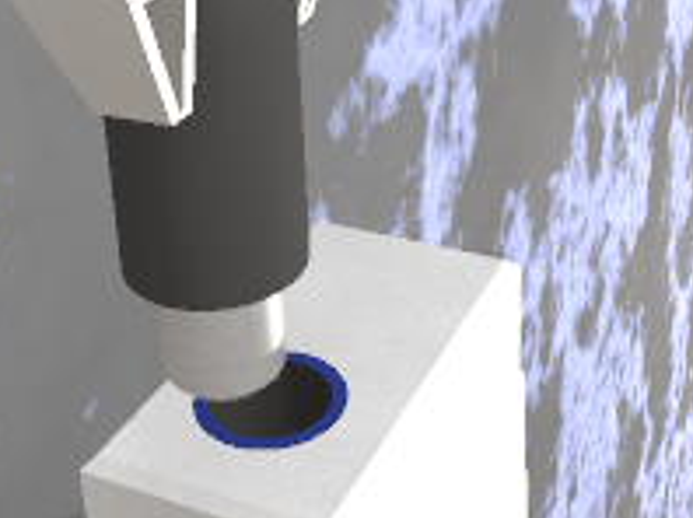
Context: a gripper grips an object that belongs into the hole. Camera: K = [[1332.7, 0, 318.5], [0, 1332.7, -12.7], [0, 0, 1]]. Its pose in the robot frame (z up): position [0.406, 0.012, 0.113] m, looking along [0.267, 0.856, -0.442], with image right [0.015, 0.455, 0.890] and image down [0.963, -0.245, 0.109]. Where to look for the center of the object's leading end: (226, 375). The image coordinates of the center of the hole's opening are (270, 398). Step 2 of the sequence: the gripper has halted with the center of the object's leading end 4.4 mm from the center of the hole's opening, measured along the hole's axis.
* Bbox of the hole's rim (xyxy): [209, 360, 332, 439]
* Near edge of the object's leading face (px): (228, 401)
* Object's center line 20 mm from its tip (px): (211, 203)
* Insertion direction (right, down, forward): [0.06, 0.94, 0.35]
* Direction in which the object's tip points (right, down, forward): [0.05, 0.93, 0.35]
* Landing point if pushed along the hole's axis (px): (229, 410)
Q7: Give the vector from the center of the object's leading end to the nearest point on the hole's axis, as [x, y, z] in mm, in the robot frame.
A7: [-0.3, 3.4, 3.0]
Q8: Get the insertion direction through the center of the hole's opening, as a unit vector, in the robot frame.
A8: [1.00, 0.10, 0.00]
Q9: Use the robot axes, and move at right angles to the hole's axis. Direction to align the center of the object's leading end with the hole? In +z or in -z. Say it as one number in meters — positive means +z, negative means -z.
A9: 0.0030
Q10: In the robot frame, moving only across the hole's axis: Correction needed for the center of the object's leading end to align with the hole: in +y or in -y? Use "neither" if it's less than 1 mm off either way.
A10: +y
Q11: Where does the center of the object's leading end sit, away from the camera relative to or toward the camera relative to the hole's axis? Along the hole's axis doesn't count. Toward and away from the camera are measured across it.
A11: Toward
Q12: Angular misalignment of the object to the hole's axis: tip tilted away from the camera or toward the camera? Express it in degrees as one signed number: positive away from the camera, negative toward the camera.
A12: 0
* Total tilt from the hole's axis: 1 degree
